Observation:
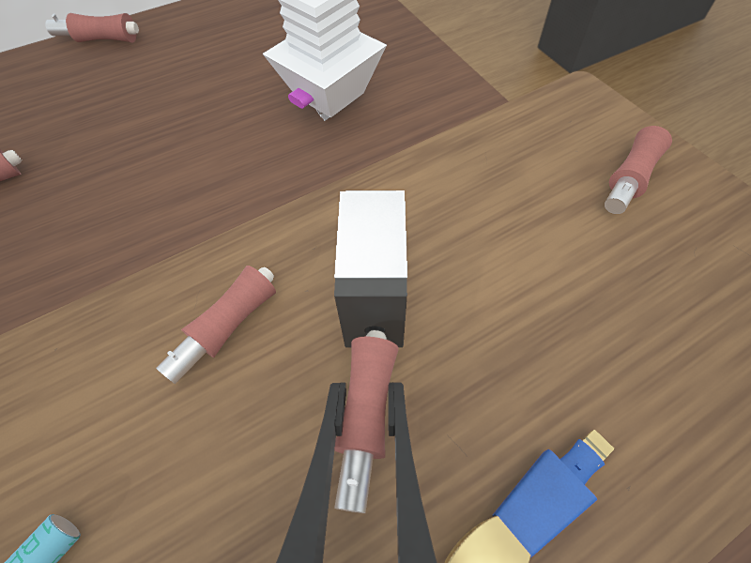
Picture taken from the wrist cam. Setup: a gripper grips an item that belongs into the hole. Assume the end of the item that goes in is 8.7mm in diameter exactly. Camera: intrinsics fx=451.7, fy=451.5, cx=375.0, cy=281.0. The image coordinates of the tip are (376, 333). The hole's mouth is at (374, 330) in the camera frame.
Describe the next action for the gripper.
Tilt the item's rear end 8 degrees to the right, pivoting on its tip. Move the item 0.09 cm to the left and 0.79 cm further from the camera. Then guide it straight in.
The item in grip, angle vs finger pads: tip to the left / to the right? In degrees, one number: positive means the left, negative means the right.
-8
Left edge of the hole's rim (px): (364, 330)
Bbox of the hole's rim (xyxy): [364, 326, 384, 334]
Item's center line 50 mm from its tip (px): (357, 458)
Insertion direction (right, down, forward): [0.01, -0.86, 0.51]
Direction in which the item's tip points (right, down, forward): [0.14, -0.86, 0.49]
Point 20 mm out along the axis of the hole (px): (374, 374)
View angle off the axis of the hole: 65 degrees
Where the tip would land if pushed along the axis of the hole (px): (377, 323)
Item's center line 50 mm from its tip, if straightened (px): (375, 459)
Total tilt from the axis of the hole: 8 degrees
